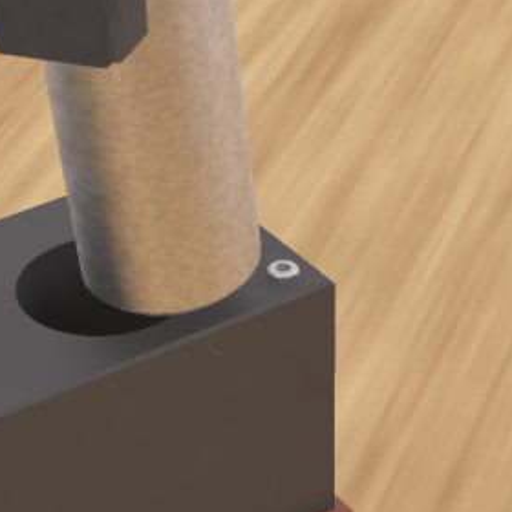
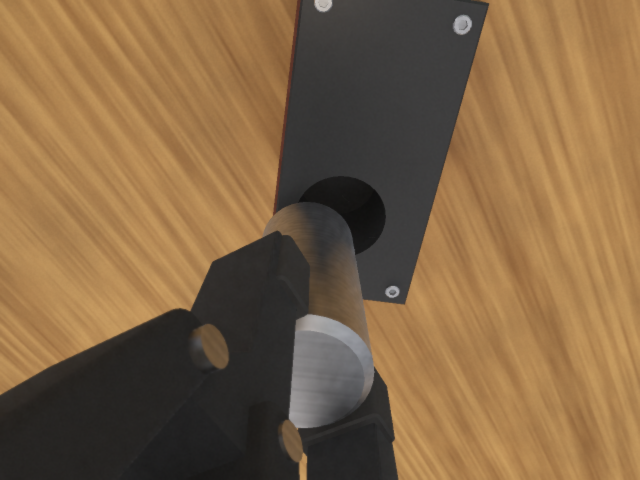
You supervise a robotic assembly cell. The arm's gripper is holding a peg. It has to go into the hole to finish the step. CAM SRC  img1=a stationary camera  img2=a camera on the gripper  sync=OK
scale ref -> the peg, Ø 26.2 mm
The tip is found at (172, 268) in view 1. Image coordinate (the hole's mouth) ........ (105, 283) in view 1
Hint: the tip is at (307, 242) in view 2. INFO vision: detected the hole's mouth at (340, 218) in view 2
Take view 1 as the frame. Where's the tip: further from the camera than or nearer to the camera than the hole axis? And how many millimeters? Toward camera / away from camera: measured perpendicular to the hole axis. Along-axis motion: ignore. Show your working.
View 1: tip at (172, 268), hole at (105, 283)
View 2: tip at (307, 242), hole at (340, 218)
Let g be the gap along the axis, d the offset away from view 1's camera, and s the offset to the right in view 1
s ≈ 10.0 mm
In view 1 it looks 1.4 mm out along the axis: 0.83 g + 0.56 d - 0.01 s = 1.4
In view 2 it looks -10.0 mm across the axis (right is positive): 0.75 d - 0.67 s = -10.0
Solving: g = 4.8 mm, d = -4.4 mm
Answer: 4.4 mm nearer
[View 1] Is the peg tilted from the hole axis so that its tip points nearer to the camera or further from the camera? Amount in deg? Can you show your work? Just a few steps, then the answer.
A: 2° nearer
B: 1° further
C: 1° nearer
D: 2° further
Tip at (172, 268)
30 mm back along its center line: (145, 91)
If it were straight, that would be at (162, 85)
The difference has a component of 4.3 px nearer to the camera
At about 3.54 px/mm, that's 4.3 / 3.54 = 1.2 mm
Its back end leans asin(1.2 / 30) = 2° that way, so its tip points further from the camera
Answer: D
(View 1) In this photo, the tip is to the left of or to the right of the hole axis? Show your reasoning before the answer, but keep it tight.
Tip at (172, 268), hole at (105, 283)
Gap along the axis ≈ 4.9 mm
Pushed straight in, it lands at (173, 296)
Its miss has a component of 67.8 px to the right
Scale that way ≈ 6.78 px/mm
Offset = 67.8 / 6.78 = 10.0 mm
Answer: Right
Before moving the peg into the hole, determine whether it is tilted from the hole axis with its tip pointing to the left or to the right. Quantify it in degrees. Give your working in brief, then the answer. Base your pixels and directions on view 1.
Tip at (172, 268)
30 mm back along its center line: (145, 91)
If it were straight, that would be at (162, 85)
The difference has a component of 17.6 px to the left
At about 7.36 px/mm, that's 17.6 / 7.36 = 2.4 mm
Its back end leans asin(2.4 / 30) = 5° that way, so its tip points to the right
Answer: 5° right
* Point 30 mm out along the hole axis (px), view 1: (90, 105)
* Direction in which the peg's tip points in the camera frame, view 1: [0.15, 0.76, 0.63]
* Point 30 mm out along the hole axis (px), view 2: (344, 273)
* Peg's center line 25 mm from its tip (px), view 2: (306, 283)
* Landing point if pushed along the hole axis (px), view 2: (307, 234)
